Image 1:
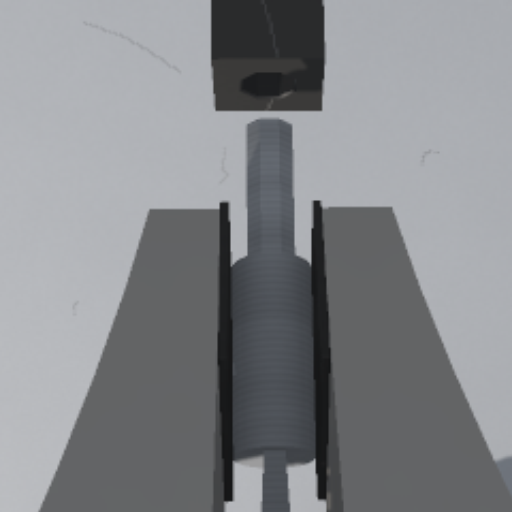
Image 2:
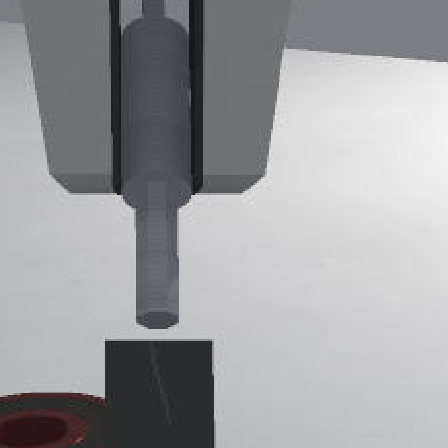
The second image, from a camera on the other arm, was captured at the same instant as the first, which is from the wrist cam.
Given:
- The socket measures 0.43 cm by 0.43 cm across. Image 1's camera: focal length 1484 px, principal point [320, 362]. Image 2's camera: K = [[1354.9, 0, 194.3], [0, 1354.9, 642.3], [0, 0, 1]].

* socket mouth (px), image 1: [268, 85]
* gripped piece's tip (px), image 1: [269, 128]
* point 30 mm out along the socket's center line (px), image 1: [274, 437]
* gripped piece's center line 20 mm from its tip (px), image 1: [273, 361]
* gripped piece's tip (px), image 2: [158, 320]
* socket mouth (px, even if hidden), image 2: [158, 361]
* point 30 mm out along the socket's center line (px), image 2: [154, 56]
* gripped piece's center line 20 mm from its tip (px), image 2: [155, 116]
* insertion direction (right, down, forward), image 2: [0.02, 0.98, -0.20]
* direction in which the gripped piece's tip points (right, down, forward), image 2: [0.02, 0.98, -0.20]
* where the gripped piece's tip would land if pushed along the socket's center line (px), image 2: [158, 361]
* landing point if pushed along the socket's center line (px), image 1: [268, 85]
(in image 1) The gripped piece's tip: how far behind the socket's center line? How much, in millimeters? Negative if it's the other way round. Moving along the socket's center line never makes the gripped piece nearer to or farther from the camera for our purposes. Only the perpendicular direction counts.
0.0
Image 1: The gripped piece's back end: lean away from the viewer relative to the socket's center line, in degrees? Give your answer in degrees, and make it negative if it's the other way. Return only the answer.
0
